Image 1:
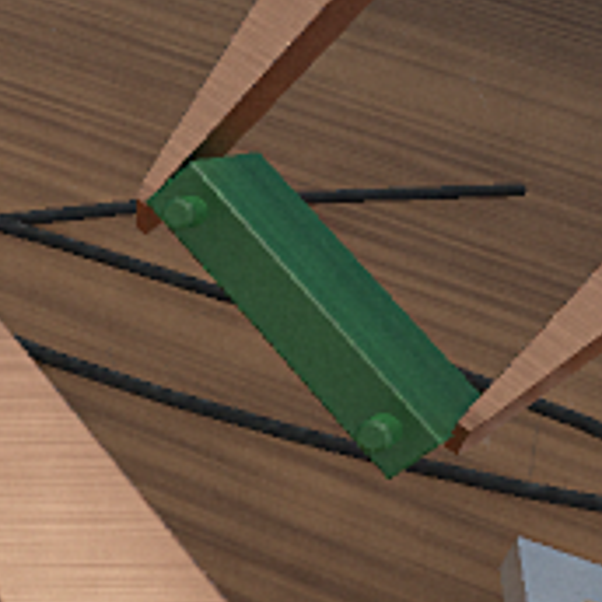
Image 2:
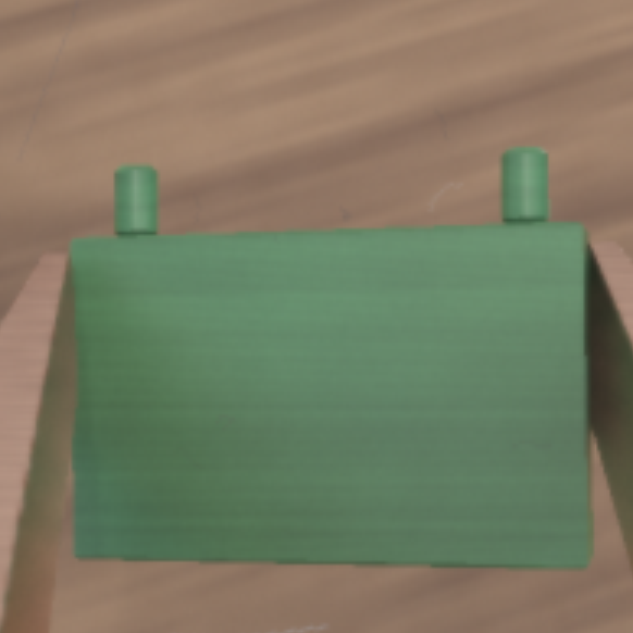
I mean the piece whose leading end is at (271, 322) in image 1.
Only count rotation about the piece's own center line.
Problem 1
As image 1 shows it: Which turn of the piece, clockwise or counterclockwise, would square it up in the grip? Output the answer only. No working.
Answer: Counterclockwise
